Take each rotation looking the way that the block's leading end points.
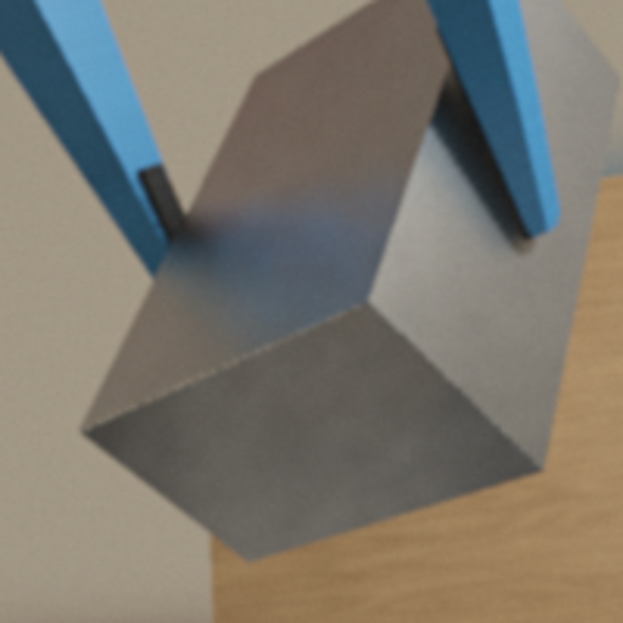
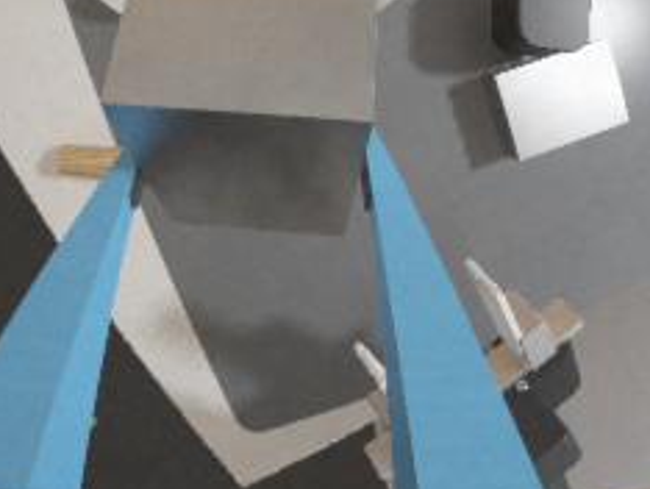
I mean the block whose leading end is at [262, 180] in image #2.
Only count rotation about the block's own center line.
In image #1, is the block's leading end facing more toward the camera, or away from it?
Toward
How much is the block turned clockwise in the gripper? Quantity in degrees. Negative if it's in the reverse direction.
5
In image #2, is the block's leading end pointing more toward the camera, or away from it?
Away
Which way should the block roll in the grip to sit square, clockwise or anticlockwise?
Anticlockwise
